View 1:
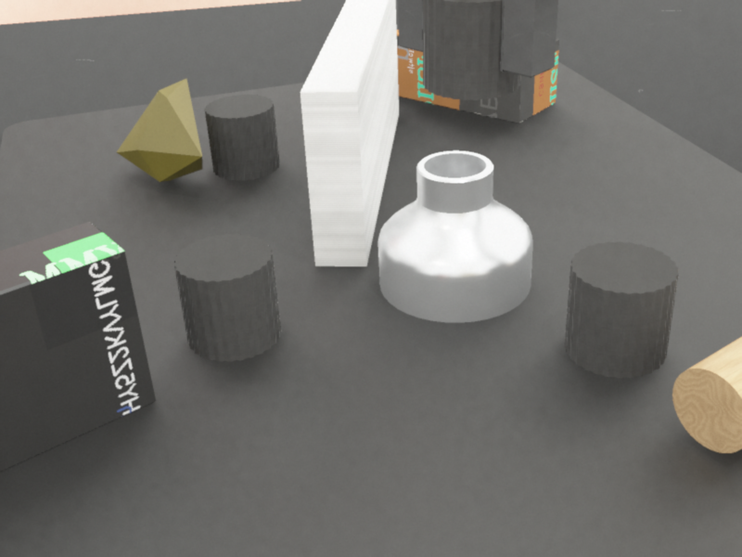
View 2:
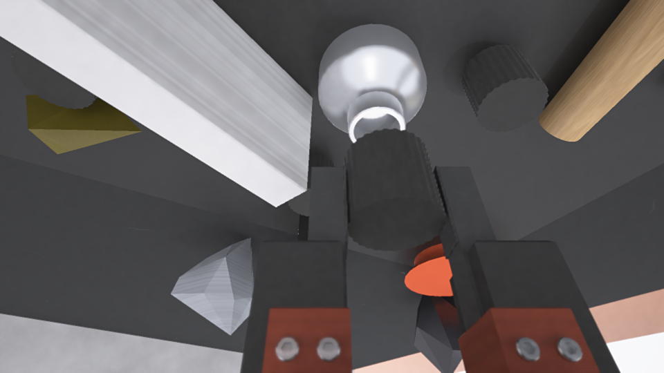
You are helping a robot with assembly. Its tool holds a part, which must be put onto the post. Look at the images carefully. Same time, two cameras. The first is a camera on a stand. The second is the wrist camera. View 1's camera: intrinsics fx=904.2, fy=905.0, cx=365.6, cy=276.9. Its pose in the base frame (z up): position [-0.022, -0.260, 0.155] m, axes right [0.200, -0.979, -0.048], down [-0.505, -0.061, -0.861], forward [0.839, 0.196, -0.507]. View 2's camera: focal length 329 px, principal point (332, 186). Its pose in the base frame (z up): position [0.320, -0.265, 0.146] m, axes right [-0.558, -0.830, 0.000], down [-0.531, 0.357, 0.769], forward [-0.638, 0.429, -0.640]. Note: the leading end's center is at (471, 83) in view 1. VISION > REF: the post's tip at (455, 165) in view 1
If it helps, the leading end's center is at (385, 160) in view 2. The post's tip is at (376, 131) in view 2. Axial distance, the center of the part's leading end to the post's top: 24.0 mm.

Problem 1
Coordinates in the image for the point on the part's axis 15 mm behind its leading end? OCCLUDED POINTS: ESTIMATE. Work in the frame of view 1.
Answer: (472, 33)

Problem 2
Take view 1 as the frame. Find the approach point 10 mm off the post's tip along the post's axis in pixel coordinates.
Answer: (455, 134)

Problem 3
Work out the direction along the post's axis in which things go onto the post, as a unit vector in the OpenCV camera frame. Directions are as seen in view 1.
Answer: [0.05, 0.86, 0.51]

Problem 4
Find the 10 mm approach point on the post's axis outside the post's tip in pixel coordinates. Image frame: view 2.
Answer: (379, 147)

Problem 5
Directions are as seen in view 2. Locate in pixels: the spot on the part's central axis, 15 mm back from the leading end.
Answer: (390, 193)

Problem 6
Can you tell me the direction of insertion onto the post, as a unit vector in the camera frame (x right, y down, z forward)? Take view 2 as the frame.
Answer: [0.00, -0.77, 0.64]

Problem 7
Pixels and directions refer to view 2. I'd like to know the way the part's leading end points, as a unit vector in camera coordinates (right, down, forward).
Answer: [-0.01, -0.76, 0.65]

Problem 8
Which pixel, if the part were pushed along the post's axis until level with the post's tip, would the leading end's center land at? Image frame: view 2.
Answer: (378, 116)

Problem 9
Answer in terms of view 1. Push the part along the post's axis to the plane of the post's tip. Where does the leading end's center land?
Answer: (470, 157)

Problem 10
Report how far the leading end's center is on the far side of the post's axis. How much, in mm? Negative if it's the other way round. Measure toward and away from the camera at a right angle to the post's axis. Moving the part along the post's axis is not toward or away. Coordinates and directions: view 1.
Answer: 5.6

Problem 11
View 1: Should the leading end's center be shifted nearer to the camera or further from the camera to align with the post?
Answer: nearer

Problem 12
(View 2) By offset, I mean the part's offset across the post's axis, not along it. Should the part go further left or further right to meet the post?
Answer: left
